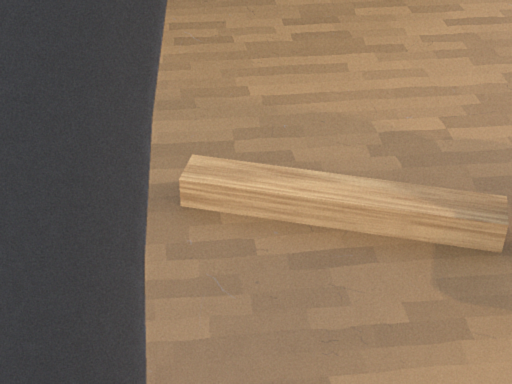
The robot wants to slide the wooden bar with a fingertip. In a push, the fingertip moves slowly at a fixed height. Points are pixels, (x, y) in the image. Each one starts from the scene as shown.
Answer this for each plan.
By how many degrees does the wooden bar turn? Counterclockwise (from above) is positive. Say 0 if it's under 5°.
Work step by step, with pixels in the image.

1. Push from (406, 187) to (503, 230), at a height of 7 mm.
Center of mass: (339, 201)
Looking along the push, its line passes 45 mm left of the center of mass.
Pushing on the left turns it clockwise.
Answer: -9

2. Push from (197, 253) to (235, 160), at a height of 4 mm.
Center of mass: (339, 201)
Looking along the push, its line passes 78 mm left of the center of mass.
Pushing on the left turns it clockwise.
Answer: -28

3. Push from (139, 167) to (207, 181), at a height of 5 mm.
Center of mass: (339, 201)
The line of the push goes through the center of mass.
That leaves almost no lever to turn it.
Answer: 0

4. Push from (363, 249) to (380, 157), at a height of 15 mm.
Center of mass: (339, 201)
Looking along the push, its line passes 21 mm right of the center of mass.
Pushing on the right turns it counterclockwise.
Answer: 36

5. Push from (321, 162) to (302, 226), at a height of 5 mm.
Center of mass: (339, 201)
Looking along the push, its line passes 20 mm right of the center of mass.
Pushing on the right turns it counterclockwise.
Answer: 25

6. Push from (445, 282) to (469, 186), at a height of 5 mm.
Center of mass: (339, 201)
Looking along the push, its line passes 76 mm right of the center of mass.
Pushing on the right turns it counterclockwise.
Answer: 30

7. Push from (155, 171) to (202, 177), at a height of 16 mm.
Center of mass: (339, 201)
The line of the push goes through the center of mass.
That leaves almost no lever to turn it.
Answer: 0
